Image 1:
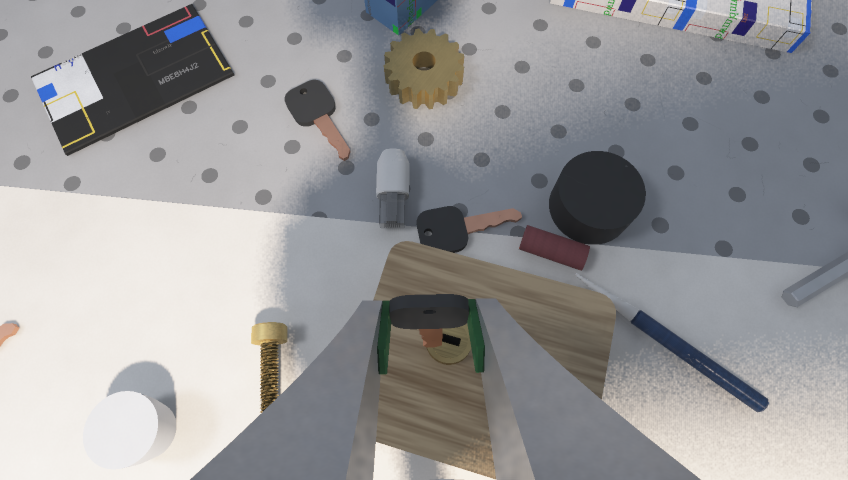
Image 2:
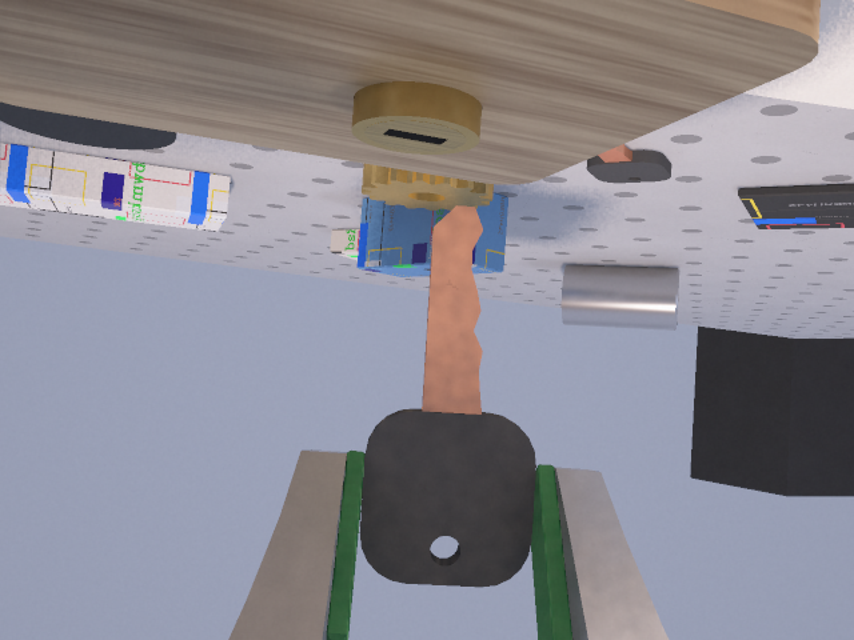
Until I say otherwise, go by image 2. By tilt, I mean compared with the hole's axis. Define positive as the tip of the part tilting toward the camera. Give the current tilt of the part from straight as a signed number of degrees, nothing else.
3.9

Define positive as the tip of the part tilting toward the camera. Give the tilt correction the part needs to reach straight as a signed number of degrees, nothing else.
-3.9

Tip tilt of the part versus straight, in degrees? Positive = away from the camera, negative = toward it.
-3.9°

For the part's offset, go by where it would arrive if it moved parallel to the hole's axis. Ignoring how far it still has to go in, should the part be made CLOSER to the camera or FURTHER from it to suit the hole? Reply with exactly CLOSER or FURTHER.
FURTHER

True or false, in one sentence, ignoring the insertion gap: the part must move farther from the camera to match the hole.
True, it must move farther from the camera.

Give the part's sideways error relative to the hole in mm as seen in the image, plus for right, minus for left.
+7 mm

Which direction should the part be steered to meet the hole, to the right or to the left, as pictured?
It should be steered to the left.
